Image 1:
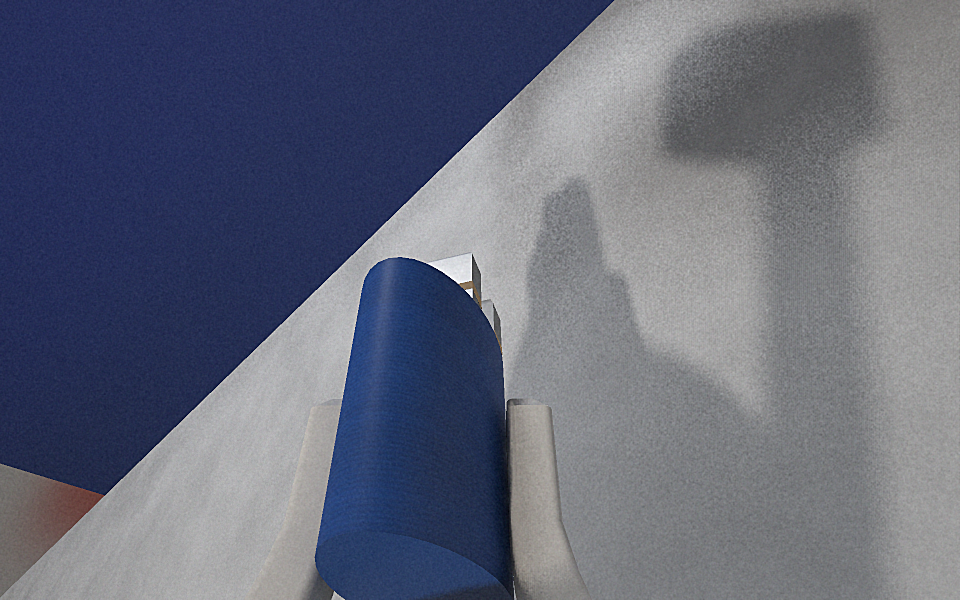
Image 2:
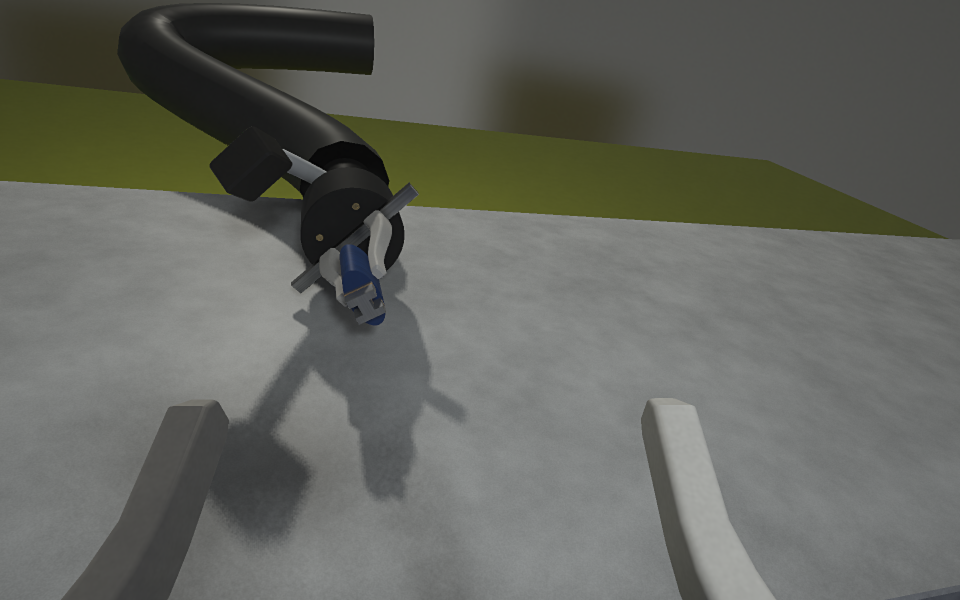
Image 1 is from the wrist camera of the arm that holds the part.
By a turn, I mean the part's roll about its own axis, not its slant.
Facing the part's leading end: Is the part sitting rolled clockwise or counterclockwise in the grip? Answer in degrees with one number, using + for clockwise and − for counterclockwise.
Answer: 16

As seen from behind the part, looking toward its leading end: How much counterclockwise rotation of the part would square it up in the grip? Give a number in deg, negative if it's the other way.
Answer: -16

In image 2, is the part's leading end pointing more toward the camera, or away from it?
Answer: Toward

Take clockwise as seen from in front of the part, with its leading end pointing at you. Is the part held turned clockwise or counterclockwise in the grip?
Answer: Clockwise

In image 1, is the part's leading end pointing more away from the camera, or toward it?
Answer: Away
